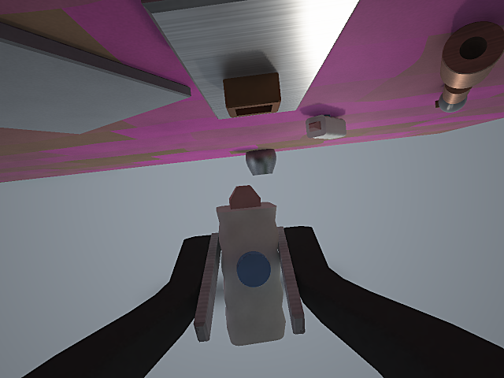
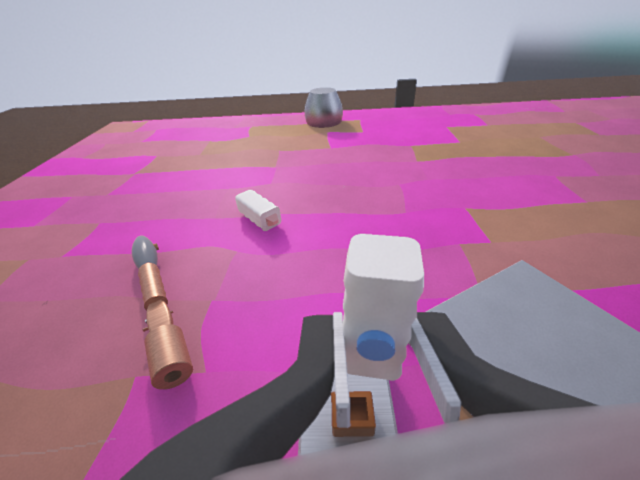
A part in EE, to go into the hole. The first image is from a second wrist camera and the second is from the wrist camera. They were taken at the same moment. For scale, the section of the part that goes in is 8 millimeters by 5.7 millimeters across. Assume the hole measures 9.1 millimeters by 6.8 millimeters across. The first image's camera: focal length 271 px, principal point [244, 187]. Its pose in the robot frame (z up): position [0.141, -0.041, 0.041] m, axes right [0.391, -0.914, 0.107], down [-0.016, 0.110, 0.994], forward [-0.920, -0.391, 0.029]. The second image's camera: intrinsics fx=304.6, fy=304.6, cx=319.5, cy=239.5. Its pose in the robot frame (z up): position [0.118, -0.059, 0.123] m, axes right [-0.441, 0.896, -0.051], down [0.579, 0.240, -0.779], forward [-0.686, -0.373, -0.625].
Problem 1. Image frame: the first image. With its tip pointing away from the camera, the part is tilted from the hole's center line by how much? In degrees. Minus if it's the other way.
-1

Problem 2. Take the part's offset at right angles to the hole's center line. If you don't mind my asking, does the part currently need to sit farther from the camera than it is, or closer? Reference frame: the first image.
closer

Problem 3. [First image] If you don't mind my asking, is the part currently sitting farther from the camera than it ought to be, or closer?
farther

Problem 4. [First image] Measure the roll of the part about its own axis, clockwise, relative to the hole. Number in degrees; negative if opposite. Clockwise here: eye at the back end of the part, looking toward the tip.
9

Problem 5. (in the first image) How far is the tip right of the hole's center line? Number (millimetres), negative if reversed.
-4.8

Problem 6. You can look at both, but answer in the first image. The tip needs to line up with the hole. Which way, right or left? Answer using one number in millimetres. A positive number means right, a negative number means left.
4.8

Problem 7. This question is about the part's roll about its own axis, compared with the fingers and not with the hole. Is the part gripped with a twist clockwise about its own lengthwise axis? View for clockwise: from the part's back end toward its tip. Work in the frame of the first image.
Yes

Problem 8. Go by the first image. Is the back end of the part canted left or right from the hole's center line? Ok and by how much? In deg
Left, 1°
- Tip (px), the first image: [243, 185]
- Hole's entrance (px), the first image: [253, 110]
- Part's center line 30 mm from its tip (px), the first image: [252, 294]
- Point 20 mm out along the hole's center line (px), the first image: [262, 189]
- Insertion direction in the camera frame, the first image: [-0.11, -0.99, -0.03]
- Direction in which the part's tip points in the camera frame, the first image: [-0.08, -1.00, -0.05]
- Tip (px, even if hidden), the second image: [370, 363]
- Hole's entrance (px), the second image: [352, 408]
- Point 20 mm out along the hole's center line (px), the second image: [353, 376]
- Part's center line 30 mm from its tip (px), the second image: [380, 288]
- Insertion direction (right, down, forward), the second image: [0.05, 0.78, 0.62]
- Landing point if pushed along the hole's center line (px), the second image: [367, 394]
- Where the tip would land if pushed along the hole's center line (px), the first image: [235, 116]

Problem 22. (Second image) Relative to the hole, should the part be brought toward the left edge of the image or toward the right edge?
It should be brought toward the left edge.
